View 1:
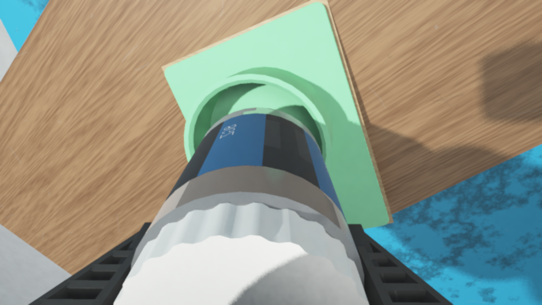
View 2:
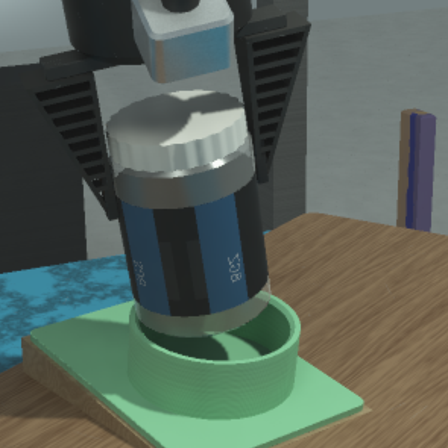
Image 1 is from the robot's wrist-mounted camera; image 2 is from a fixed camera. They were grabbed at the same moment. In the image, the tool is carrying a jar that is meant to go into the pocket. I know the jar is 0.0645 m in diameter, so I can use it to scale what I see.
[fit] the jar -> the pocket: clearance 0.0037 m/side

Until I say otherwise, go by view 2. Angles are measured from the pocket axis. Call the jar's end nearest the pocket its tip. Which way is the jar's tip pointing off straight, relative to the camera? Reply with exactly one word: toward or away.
away
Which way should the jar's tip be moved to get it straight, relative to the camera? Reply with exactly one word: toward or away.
toward
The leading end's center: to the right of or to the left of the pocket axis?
Left
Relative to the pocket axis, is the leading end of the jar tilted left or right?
Right
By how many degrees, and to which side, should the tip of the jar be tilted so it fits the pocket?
11° to the left
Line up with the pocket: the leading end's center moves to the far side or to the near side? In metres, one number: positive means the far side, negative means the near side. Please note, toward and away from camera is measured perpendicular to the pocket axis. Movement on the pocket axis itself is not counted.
-0.0042
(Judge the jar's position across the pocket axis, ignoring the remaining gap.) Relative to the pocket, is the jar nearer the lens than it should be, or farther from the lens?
Farther
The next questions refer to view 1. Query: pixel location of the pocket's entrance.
(254, 151)
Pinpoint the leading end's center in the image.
(259, 166)
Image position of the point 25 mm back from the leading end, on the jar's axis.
(257, 190)
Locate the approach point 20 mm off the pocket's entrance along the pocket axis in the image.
(243, 166)
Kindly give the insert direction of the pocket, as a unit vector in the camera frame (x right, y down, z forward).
[0.21, -0.37, 0.91]
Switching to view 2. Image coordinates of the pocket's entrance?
(214, 319)
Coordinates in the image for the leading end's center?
(203, 302)
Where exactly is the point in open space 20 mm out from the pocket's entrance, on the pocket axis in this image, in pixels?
(217, 282)
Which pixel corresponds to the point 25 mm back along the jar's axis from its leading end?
(196, 257)
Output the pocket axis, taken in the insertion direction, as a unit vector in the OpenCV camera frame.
[-0.04, 0.89, 0.46]
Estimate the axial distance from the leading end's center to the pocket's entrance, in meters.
0.0062
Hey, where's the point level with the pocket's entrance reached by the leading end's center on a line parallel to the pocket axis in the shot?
(202, 314)
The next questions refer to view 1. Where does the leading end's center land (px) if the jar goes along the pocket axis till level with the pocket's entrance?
(262, 162)
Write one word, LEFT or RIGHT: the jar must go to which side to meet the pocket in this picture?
LEFT
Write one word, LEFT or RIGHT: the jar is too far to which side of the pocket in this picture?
RIGHT
